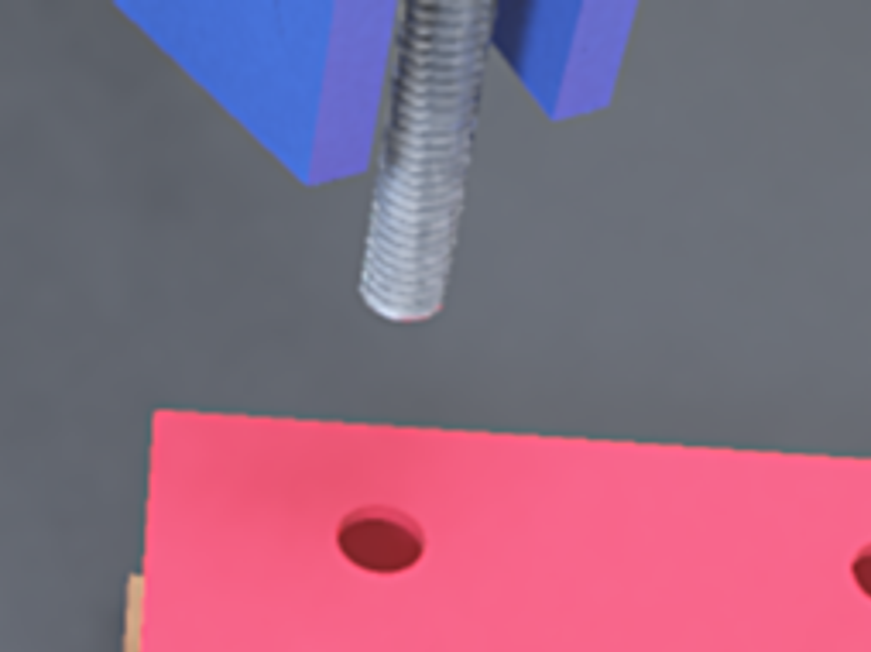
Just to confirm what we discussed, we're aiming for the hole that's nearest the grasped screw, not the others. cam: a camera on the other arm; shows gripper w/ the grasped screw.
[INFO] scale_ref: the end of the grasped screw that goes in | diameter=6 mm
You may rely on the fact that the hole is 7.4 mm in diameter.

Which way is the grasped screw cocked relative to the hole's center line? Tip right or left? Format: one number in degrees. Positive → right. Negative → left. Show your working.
Tip at [402, 293]
20 mm back along its center line: [441, 51]
If it were straight, that would be at [445, 57]
The difference has a component of 5.8 px left
At about 15.79 px/mm, that's 5.8 / 15.79 = 0.4 mm
Its back end leans asin(0.4 / 20) = 1° that way, so its tip points right
=> 1

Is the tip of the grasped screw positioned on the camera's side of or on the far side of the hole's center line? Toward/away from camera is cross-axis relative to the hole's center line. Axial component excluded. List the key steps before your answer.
Tip at [402, 293], hole at [380, 539]
Gap along the axis ≈ 28.0 mm
Pushed straight in, it lands at [355, 553]
Its miss has a component of 18.1 px towards the camera
Scale that way ≈ 9.36 px/mm
Offset = 18.1 / 9.36 = 1.9 mm
=> Camera's side

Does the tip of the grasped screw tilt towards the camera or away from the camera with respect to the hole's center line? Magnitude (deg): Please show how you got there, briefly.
If it were straight, the grasped screw would be seen about 48° from end-on
It's seen about 49° from end-on
Its back end leans 49 - 48 = 1° away from the camera, so its tip points towards the camera
=> Towards, 1 degree

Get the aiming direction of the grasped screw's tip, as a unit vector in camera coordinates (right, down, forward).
[-0.05, 0.58, 0.81]
